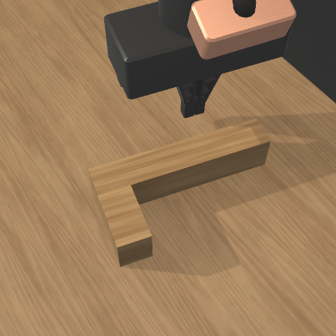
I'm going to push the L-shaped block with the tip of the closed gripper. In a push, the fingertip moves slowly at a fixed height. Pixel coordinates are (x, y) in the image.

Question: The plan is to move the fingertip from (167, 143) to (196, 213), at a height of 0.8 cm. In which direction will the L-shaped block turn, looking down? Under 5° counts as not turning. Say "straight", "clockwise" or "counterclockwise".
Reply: clockwise
